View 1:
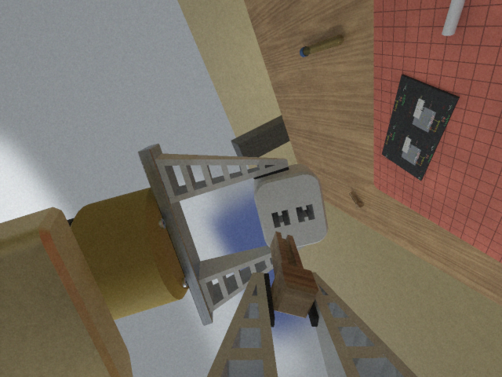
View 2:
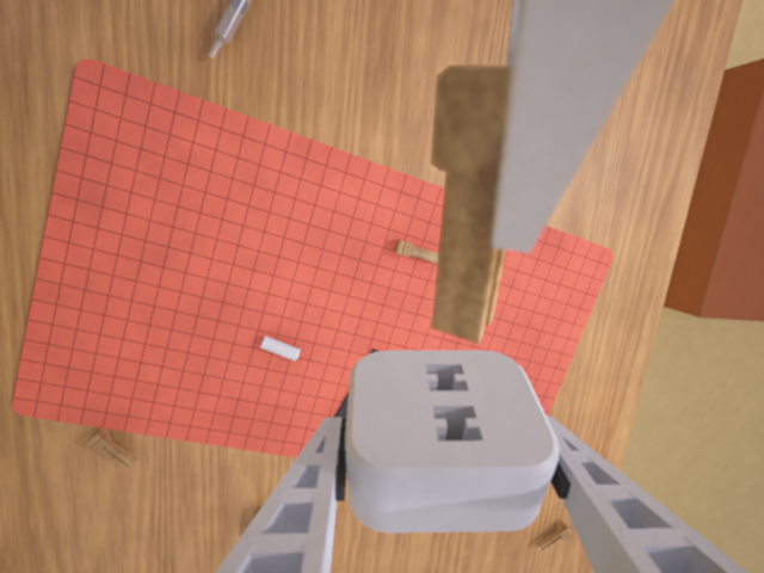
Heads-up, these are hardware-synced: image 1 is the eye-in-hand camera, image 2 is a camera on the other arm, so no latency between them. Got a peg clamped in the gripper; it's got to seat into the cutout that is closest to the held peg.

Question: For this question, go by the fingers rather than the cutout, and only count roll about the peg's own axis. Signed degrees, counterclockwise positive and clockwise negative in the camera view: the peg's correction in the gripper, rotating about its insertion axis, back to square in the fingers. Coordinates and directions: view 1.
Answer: 16.4°
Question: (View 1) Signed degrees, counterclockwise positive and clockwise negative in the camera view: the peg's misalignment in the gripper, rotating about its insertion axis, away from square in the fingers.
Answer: -16.4°
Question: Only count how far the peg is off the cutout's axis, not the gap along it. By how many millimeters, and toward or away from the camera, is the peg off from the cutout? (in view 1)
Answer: 3 mm toward the camera.
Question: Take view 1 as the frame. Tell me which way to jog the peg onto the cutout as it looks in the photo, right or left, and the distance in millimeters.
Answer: Right, 3 millimeters
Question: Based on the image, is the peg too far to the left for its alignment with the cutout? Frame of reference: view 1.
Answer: Yes
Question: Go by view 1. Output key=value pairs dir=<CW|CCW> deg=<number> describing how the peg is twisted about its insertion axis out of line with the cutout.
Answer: dir=CW deg=31.1
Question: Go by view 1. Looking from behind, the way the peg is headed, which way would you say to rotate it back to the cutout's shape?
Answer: Counterclockwise.
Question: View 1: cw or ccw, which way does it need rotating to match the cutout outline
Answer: ccw
